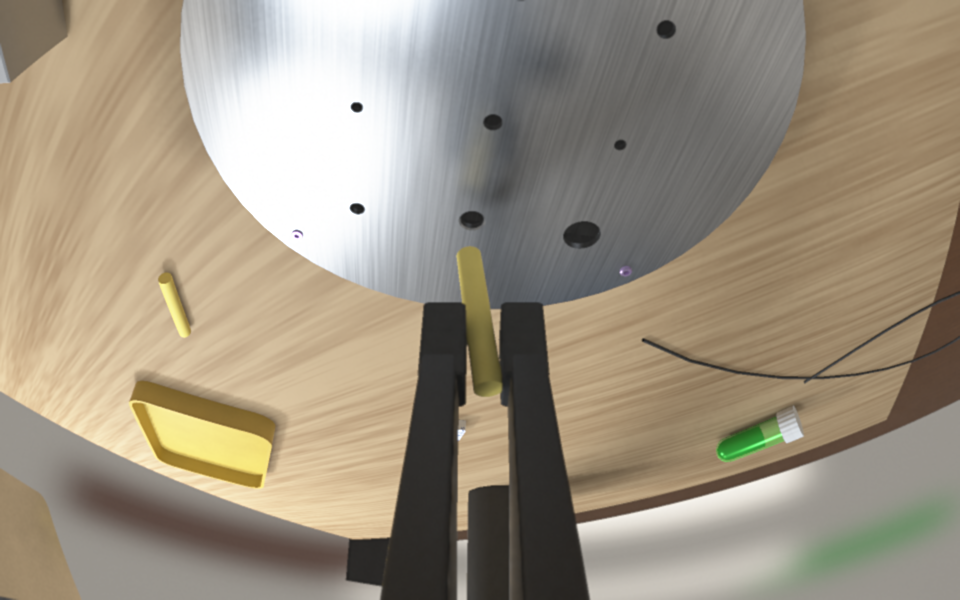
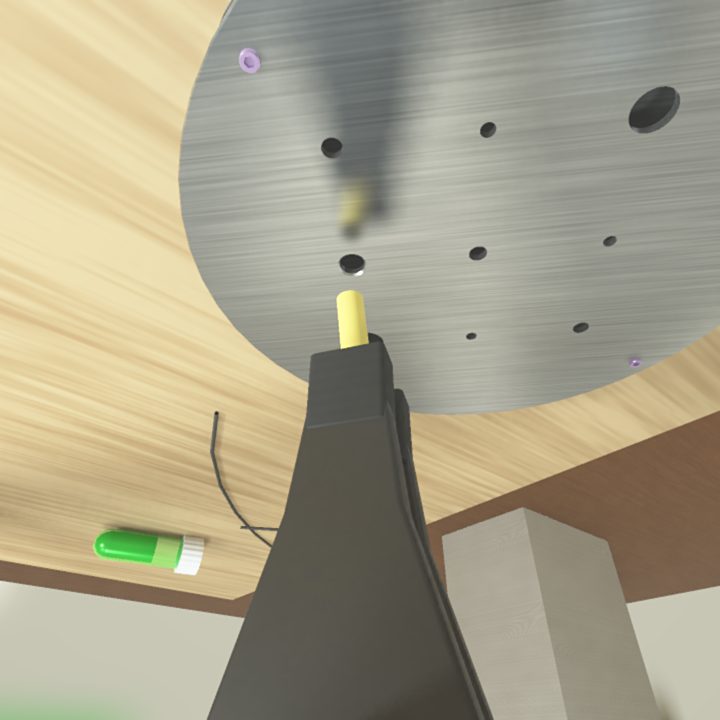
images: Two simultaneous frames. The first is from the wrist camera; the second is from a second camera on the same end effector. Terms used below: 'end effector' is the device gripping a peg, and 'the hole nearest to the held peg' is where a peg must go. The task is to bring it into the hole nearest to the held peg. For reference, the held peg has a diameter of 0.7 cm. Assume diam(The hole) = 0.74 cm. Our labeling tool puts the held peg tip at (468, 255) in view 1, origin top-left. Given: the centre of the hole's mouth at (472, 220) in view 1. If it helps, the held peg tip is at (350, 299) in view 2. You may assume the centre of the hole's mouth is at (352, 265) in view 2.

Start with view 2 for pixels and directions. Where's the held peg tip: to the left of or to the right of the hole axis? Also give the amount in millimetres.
0.5 mm left

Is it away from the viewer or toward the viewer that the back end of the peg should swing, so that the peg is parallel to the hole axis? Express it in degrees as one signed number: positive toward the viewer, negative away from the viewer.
5

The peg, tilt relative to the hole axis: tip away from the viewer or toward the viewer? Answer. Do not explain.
toward

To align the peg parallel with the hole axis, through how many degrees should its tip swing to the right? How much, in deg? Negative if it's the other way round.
5

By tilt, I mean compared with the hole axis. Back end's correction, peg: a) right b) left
b
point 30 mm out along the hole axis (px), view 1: (470, 296)
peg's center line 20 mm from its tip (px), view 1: (476, 307)
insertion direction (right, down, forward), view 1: [0.00, -0.79, 0.62]
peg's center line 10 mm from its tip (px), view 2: (353, 329)
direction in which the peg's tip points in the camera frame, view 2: [-0.09, -0.84, 0.54]
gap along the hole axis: 14.5 mm
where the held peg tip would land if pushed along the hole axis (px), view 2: (350, 263)
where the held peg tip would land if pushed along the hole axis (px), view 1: (469, 221)

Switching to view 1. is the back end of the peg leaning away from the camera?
no

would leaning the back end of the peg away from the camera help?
yes
